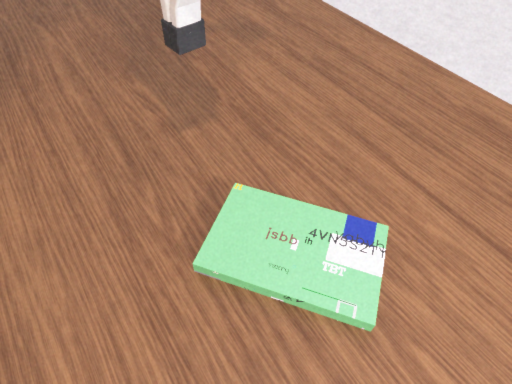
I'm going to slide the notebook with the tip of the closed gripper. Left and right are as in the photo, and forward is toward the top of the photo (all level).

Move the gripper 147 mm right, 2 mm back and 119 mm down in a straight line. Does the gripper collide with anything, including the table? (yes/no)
no
